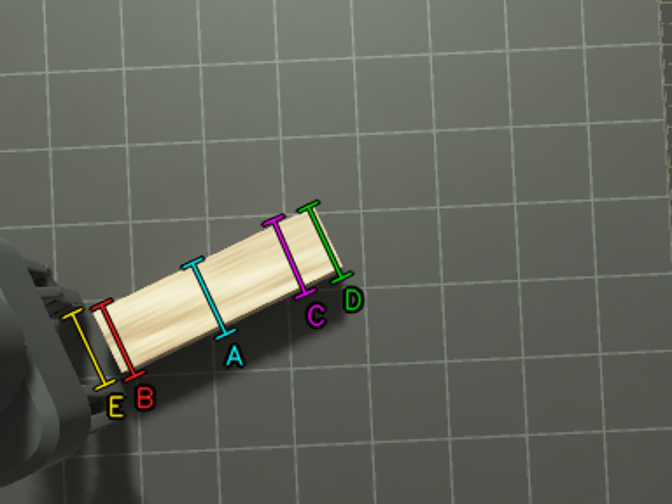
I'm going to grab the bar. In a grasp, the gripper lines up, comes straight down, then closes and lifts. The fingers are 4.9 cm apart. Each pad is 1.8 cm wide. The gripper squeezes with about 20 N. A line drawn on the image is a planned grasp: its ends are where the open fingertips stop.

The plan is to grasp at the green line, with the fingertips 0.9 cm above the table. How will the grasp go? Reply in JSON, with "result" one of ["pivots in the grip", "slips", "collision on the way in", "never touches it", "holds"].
{"result": "holds"}
